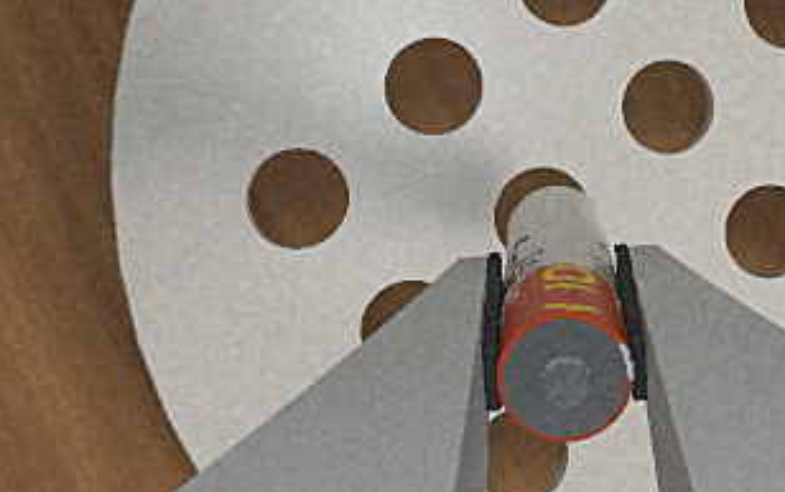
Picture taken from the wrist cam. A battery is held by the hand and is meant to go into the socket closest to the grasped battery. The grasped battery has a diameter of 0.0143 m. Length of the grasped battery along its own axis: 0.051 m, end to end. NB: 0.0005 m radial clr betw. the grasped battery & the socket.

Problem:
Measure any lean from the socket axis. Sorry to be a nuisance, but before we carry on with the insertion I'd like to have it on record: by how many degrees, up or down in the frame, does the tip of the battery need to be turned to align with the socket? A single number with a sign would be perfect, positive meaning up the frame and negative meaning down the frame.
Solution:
-9°

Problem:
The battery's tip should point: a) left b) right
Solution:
a

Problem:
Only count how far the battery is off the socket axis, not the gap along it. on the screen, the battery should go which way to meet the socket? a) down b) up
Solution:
b

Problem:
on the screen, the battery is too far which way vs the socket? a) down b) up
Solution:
a
